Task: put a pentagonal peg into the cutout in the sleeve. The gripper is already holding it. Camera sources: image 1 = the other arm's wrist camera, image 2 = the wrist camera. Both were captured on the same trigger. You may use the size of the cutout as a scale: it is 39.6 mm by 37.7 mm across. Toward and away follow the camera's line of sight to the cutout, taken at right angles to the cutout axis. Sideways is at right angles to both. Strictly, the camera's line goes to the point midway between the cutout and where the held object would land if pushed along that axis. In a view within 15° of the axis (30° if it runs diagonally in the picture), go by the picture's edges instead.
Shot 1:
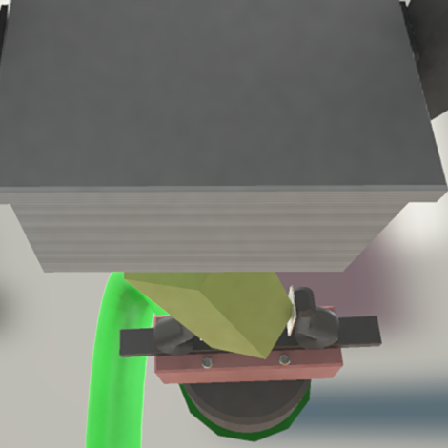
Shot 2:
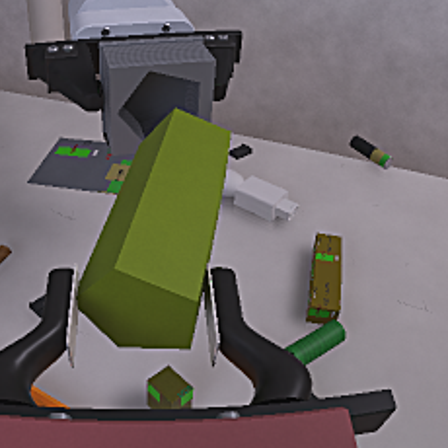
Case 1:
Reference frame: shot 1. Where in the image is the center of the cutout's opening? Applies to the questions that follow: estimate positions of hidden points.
(188, 152)
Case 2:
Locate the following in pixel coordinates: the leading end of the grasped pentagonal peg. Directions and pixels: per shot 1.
(175, 231)
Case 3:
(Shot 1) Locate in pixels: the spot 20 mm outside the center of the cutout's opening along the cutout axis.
(180, 210)
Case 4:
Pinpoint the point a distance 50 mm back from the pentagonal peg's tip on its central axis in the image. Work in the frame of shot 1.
(228, 294)
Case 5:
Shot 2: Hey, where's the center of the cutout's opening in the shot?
(162, 109)
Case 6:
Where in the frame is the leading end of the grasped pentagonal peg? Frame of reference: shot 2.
(188, 150)
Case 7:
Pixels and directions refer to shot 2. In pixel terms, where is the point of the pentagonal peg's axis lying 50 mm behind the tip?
(159, 246)
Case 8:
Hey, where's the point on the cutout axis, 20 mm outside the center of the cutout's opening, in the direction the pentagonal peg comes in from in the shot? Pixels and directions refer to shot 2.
(173, 133)
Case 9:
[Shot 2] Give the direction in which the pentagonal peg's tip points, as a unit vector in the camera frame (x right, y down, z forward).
[0.25, -0.57, 0.78]
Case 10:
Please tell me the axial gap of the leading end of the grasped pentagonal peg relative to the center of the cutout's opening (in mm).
44 mm
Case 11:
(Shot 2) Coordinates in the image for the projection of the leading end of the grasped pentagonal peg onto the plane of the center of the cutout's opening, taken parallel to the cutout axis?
(162, 94)
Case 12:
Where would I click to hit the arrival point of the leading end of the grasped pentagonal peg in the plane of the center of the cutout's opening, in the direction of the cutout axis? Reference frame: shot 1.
(189, 117)
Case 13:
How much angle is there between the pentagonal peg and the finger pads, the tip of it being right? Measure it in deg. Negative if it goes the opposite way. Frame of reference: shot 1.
-14.4
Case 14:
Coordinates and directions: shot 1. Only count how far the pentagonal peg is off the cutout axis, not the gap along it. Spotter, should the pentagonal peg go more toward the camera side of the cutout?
Yes
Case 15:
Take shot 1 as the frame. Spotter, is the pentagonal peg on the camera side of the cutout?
No
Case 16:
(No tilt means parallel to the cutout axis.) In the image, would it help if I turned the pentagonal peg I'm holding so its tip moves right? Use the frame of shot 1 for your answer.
Yes
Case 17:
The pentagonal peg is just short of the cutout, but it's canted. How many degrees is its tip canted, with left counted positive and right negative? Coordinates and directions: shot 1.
+24.6°
